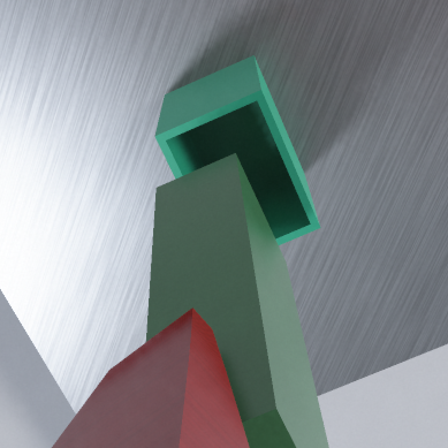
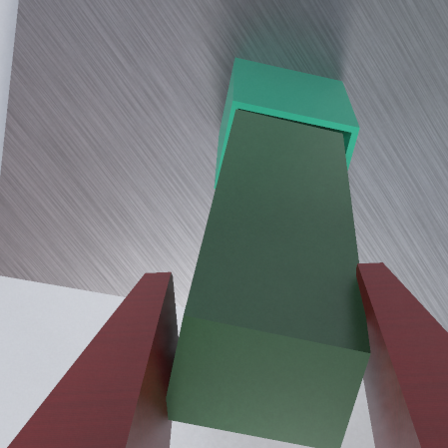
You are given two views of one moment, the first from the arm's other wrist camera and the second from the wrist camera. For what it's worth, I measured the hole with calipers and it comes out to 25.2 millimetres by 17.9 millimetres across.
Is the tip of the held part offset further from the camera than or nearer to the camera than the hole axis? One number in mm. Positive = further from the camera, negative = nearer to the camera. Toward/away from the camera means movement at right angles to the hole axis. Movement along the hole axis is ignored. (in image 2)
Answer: -5.3
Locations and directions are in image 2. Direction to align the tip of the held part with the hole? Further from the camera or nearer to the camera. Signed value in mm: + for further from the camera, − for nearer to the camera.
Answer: 5.3
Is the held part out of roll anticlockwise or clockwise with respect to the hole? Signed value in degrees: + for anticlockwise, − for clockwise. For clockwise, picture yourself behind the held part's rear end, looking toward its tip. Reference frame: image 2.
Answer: 0
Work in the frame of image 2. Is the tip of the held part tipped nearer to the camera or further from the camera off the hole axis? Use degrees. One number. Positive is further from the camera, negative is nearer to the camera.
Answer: 1
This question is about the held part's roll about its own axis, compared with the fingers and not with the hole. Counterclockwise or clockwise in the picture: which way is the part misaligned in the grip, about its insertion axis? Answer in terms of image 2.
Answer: clockwise
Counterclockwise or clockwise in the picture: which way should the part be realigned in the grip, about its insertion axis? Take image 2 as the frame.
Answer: counterclockwise
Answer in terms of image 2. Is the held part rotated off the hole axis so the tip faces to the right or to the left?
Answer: Right
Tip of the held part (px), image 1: [222, 225]
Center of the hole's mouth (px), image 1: [239, 183]
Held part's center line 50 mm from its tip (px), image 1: [237, 369]
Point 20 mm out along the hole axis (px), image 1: [242, 217]
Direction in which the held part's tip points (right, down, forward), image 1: [-0.10, -0.46, 0.88]
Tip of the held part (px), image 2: [281, 155]
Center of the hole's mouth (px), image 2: [286, 158]
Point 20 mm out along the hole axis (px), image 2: [290, 194]
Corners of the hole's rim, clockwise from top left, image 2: [238, 108], [351, 132], [331, 206], [221, 184]
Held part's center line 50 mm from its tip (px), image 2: [273, 268]
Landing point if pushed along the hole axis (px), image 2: [279, 136]
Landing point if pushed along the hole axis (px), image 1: [222, 205]
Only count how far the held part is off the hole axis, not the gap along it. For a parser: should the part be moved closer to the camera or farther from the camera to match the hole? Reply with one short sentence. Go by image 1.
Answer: It should be moved closer to the camera.
